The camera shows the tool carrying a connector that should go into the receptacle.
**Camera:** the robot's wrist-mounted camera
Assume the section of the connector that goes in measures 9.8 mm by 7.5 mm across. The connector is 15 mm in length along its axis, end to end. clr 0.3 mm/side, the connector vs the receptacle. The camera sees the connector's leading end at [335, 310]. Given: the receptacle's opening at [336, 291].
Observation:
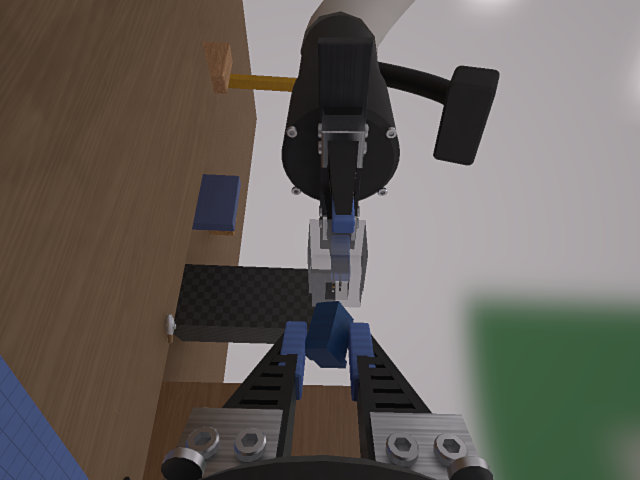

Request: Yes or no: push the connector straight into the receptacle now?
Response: No. Tilt the connector's rear end 13° right and 2° towards the camera, pivoting on its tip. Turn it 29° clockwise, as seen from its rear end. Shift the connector 12.9 mm away from the camera. Then slide it straight in.
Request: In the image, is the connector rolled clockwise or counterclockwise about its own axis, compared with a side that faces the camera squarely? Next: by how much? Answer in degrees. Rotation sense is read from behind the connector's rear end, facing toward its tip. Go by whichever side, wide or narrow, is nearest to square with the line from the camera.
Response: counterclockwise, 35°
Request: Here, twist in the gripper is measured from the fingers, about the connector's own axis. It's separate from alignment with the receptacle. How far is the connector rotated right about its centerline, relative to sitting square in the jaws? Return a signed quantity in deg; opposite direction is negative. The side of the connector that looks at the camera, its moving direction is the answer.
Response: -29
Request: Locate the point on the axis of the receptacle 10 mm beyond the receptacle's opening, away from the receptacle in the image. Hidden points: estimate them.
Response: [336, 316]
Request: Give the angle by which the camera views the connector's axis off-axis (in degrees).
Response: 61°
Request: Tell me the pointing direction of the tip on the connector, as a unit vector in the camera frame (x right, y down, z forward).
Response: [0.24, -0.74, 0.62]
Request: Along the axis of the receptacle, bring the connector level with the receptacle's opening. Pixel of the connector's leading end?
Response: [335, 268]
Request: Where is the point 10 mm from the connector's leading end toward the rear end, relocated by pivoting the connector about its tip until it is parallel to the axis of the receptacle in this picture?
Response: [335, 341]
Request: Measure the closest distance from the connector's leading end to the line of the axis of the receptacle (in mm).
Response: 12.9 mm
